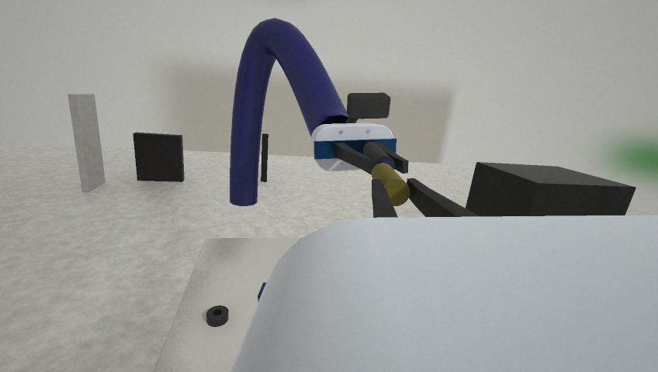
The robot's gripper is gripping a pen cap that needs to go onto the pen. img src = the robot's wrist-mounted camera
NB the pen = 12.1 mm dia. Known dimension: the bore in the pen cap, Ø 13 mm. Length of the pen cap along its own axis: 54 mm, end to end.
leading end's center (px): [382, 173]
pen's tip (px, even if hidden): [387, 170]
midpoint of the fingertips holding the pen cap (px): [393, 187]
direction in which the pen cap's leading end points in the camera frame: [0.02, -0.25, 0.97]
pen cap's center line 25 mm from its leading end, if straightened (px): [387, 181]
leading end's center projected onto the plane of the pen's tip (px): [380, 171]

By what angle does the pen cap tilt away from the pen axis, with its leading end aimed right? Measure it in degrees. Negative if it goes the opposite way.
0

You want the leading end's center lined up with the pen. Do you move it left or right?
right

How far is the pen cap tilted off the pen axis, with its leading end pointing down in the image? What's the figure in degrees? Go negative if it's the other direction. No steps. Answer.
0

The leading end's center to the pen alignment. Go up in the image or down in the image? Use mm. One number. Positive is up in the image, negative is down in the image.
1
